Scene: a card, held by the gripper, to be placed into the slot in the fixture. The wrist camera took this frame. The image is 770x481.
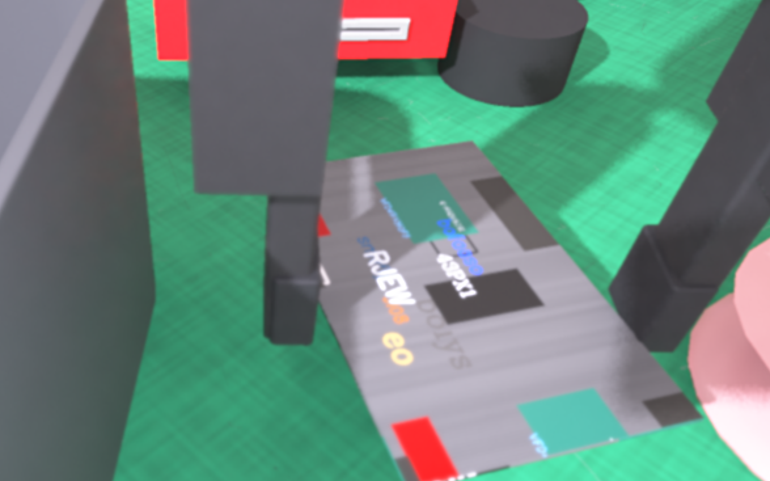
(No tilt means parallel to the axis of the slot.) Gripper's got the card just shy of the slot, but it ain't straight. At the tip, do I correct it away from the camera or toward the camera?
Away
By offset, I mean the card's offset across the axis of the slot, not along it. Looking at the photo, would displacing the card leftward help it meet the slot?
Yes
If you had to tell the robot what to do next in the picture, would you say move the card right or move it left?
I'd say move it left.
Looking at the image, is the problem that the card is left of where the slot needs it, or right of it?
It's right of it.
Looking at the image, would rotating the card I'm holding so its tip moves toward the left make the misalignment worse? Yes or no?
Yes
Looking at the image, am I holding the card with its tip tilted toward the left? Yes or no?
Yes
